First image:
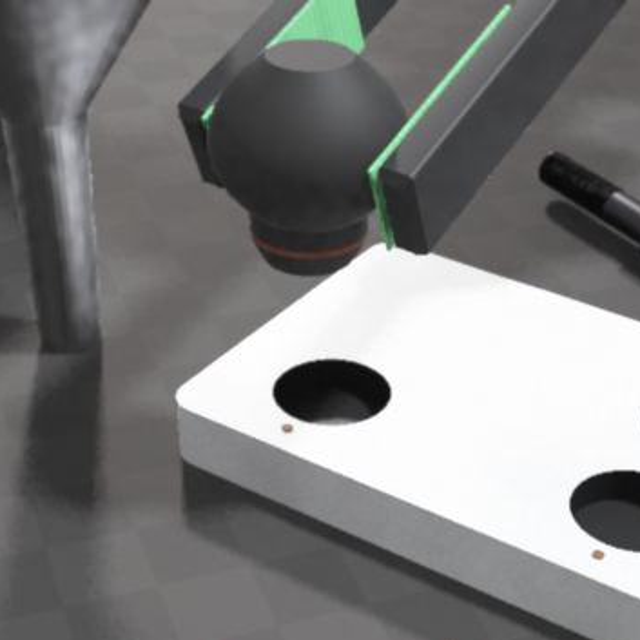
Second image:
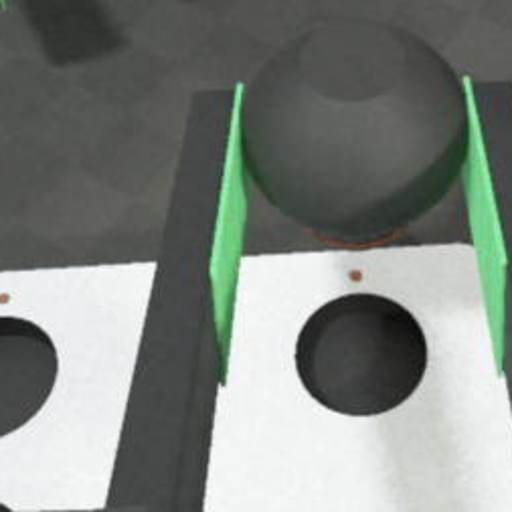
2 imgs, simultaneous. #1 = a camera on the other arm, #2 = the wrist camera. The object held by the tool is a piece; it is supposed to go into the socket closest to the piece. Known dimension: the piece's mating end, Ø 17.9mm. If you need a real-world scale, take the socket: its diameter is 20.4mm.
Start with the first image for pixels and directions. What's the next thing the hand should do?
Shift the piece 4 mm right and 5 mm to the far side. Then slide it straight in.
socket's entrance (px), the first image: [332, 391]
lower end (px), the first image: [308, 254]
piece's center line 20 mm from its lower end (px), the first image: [309, 131]
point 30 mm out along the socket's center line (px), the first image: [333, 232]
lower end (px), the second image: [357, 207]
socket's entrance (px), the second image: [361, 352]
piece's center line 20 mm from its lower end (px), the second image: [354, 118]
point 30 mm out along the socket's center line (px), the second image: [355, 240]
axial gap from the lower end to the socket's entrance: 29 mm
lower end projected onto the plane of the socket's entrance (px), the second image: [361, 315]
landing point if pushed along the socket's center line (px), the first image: [309, 407]

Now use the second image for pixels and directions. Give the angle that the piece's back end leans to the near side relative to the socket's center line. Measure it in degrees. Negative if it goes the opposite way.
1
